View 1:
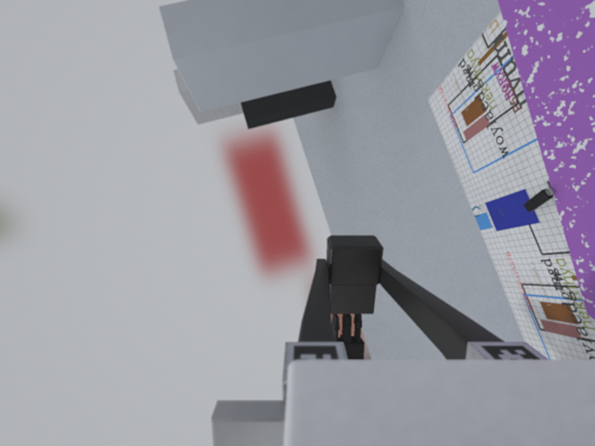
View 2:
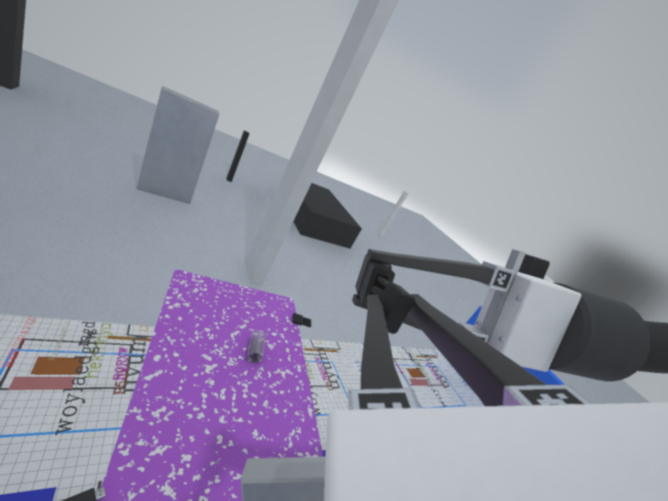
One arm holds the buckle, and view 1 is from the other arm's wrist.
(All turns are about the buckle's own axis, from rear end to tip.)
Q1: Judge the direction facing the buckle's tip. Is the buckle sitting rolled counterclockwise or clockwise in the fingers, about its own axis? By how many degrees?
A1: 29.1° counterclockwise

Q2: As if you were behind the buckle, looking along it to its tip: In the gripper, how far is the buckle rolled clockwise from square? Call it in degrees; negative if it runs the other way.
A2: 29.1

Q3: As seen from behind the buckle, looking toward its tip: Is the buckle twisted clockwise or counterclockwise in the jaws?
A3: clockwise

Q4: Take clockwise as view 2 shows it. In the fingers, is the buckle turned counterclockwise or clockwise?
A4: clockwise
